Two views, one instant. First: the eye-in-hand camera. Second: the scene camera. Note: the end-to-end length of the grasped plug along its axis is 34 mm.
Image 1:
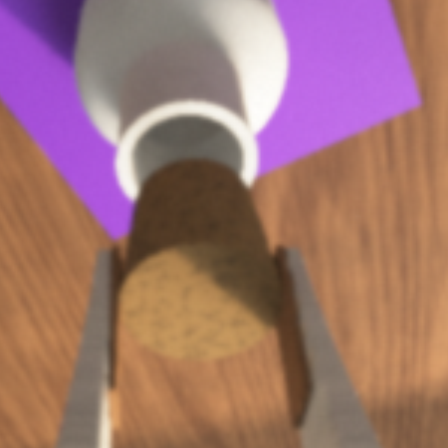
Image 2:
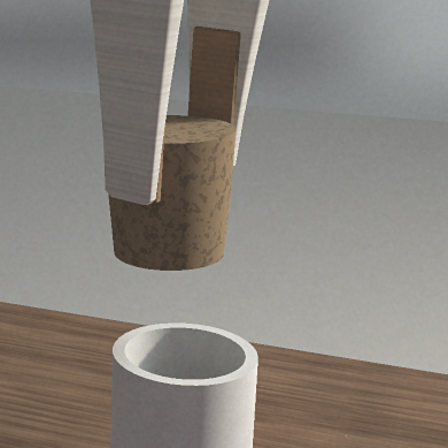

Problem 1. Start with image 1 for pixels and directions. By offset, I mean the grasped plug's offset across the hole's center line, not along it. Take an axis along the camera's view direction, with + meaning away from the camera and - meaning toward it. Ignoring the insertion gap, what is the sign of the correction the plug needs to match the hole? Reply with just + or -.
+

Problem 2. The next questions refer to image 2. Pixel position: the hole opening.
(184, 352)

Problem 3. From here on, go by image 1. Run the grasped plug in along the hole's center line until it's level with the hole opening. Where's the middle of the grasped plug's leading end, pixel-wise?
(187, 146)

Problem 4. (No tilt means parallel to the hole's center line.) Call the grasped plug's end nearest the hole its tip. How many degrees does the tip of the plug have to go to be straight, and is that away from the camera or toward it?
2°, toward the camera

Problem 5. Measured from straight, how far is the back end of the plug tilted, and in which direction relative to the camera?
2°, toward the camera

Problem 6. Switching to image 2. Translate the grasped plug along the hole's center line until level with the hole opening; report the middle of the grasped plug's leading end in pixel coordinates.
(165, 346)

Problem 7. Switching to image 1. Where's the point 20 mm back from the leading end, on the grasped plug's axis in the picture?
(197, 262)

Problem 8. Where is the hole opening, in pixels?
(186, 165)

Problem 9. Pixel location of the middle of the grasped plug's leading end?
(192, 209)

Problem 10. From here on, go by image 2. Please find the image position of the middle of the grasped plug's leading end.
(168, 252)

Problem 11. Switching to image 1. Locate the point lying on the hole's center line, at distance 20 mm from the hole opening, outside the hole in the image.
(190, 209)

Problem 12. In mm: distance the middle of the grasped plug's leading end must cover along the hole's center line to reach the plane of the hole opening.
28 mm

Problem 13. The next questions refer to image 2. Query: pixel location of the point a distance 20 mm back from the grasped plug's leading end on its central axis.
(169, 180)

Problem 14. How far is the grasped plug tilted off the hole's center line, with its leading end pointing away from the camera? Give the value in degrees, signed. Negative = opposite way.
-1
